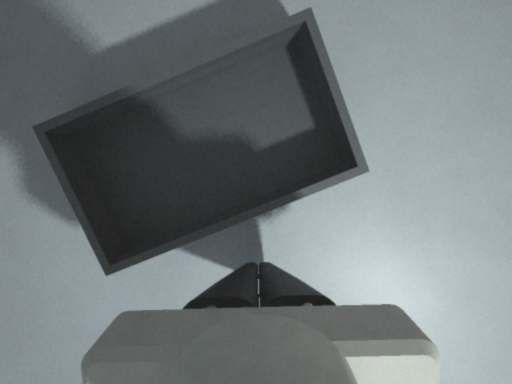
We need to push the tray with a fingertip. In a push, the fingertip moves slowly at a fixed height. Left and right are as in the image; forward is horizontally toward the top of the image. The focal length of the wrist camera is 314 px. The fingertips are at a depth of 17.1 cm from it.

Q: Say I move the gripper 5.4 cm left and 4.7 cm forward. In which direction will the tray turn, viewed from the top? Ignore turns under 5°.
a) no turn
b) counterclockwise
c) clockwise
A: c
